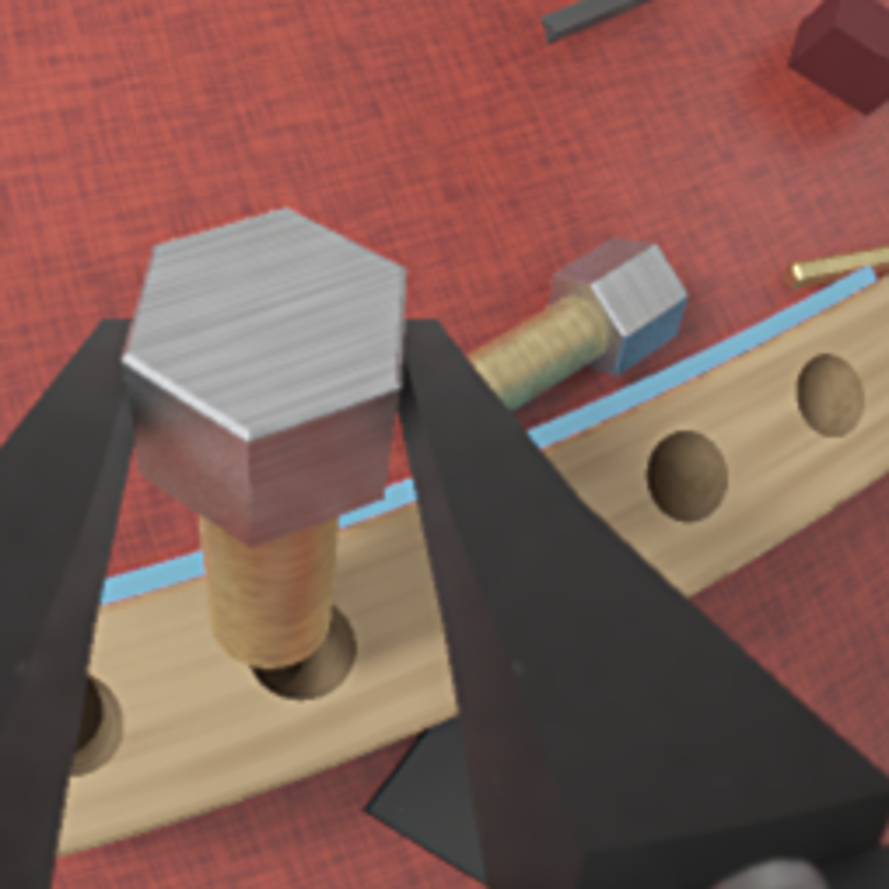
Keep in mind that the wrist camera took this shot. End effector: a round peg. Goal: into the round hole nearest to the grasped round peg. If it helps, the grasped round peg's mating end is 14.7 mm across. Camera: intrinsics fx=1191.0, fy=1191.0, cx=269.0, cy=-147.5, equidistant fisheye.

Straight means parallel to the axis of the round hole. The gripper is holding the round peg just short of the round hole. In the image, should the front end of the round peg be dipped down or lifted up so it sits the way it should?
up
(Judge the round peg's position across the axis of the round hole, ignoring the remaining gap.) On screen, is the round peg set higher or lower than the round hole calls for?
higher
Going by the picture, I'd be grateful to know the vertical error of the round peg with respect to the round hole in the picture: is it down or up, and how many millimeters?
Up, 4.4 mm
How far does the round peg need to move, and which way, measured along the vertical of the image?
4.4 mm toward the bottom
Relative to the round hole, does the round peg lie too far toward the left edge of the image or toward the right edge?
It lies too far toward the left edge.
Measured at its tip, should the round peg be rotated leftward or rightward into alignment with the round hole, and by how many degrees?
Leftward, 12°
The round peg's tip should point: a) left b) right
a
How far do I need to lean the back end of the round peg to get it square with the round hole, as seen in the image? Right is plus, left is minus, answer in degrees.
12°
